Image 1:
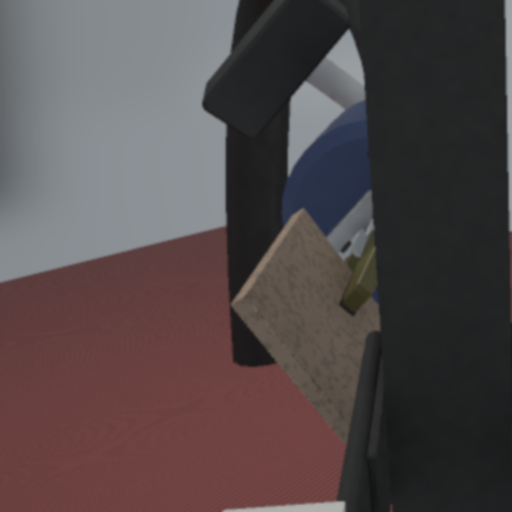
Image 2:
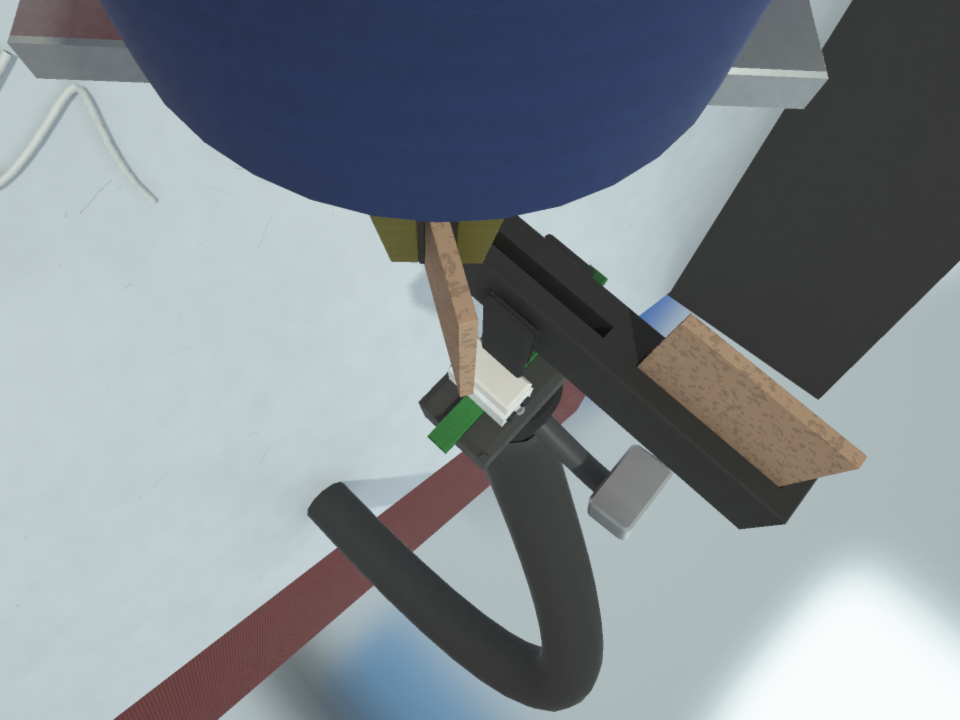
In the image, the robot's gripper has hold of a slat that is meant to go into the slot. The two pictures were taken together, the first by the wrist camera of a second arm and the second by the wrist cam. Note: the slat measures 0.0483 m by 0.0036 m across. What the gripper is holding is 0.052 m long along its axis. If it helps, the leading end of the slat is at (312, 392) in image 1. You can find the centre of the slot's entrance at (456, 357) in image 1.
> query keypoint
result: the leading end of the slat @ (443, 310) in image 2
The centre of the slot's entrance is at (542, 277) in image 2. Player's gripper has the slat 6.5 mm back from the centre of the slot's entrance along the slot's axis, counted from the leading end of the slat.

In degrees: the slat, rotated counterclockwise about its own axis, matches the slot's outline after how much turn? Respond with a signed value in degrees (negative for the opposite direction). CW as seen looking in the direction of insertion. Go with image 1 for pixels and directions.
32.0

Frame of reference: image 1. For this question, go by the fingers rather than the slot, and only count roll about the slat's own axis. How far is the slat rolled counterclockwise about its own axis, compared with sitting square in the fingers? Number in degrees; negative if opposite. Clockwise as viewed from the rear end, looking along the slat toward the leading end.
14.4

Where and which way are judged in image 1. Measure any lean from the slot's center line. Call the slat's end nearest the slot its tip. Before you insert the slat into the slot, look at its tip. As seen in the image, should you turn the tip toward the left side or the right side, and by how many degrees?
The left side, 2.1 degrees

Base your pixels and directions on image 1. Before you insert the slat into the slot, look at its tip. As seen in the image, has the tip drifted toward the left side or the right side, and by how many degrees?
The right side, 2.1 degrees

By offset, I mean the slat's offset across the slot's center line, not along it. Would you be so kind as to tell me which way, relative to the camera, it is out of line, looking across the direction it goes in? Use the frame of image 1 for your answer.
Away from the camera

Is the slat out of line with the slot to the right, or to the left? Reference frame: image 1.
left

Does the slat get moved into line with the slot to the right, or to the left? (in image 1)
right
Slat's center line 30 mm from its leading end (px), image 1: (338, 321)
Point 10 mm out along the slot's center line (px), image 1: (459, 330)
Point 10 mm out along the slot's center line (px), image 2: (548, 260)
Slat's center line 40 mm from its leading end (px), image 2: (437, 237)
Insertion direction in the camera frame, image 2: [-0.07, 0.32, 0.95]
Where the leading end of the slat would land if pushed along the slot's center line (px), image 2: (443, 320)
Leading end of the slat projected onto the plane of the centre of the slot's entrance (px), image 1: (304, 412)

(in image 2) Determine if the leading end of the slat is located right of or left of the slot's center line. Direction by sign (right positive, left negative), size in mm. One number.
-25.0

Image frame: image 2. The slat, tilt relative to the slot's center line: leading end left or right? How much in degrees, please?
Right, 1.9°

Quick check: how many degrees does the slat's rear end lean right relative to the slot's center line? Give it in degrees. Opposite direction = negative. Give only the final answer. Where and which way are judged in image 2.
-1.9

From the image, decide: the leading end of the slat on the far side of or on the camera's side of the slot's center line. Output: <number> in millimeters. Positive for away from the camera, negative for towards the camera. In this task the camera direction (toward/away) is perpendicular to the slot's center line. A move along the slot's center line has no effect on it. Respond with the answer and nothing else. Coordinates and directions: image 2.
-19.4

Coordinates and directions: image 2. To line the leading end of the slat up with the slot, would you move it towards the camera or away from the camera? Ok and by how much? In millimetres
Away, 19.4 mm
